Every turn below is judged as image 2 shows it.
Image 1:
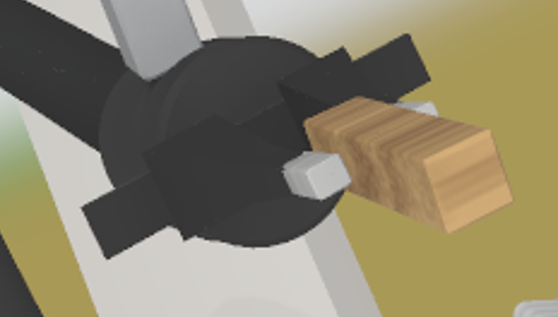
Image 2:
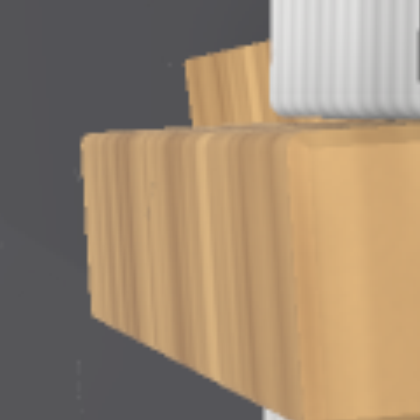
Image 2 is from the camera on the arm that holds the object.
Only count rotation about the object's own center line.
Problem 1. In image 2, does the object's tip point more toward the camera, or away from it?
away
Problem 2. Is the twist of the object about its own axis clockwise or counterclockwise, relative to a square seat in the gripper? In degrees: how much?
counterclockwise, 4°
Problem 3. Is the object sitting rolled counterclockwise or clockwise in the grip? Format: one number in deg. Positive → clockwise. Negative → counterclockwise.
-4
